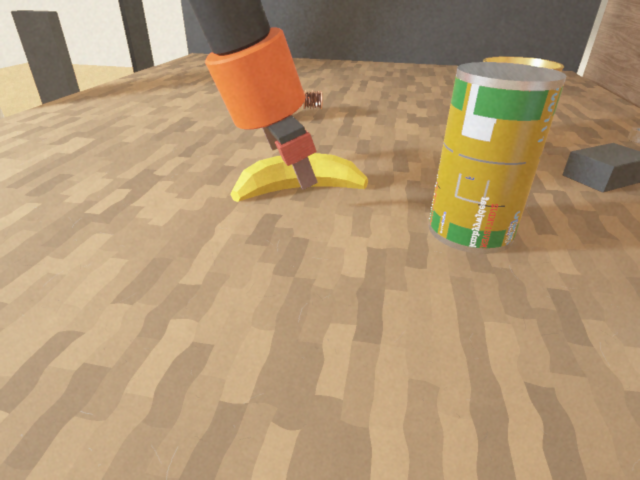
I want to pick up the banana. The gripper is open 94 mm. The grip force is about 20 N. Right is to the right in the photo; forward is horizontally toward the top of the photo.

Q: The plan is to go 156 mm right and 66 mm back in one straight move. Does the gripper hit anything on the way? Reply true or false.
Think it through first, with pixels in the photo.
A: Path of the gripper's tip: (292, 165) to (479, 199)
Height above the table: 21 mm to 21 mm
After 60 mm, a finger hits the banana at (325, 159).
Answer: true
